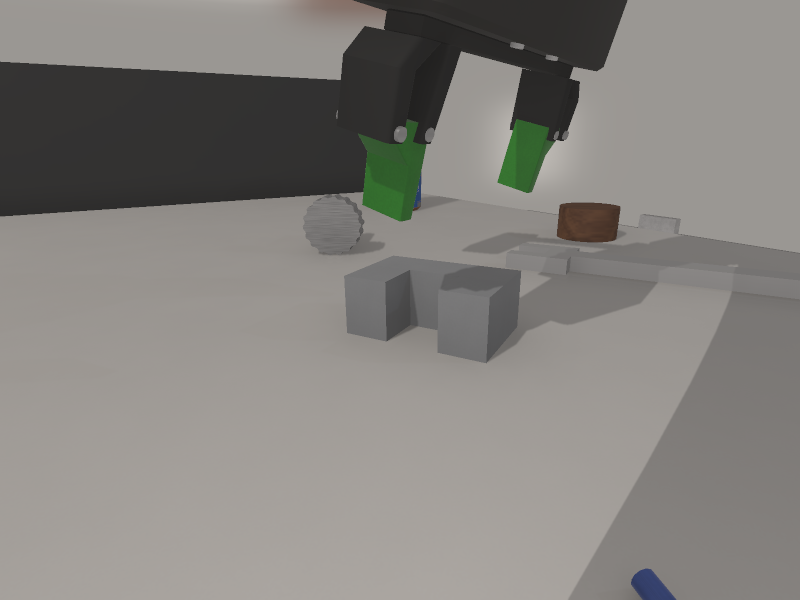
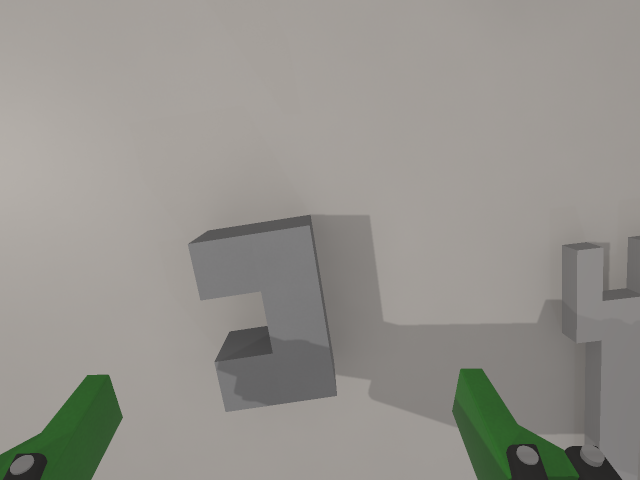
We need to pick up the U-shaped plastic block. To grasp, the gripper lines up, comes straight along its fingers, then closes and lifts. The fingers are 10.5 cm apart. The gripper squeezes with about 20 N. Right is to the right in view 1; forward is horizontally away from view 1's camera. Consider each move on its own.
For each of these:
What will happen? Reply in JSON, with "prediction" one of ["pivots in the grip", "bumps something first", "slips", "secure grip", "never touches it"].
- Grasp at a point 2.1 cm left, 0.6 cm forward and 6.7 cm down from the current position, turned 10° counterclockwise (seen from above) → {"prediction": "bumps something first"}
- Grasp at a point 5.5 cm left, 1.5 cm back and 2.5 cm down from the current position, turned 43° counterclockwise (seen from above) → {"prediction": "never touches it"}
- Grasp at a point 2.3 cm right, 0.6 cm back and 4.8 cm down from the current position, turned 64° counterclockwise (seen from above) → {"prediction": "slips"}
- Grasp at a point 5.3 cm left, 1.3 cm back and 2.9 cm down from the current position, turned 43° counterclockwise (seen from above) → {"prediction": "never touches it"}
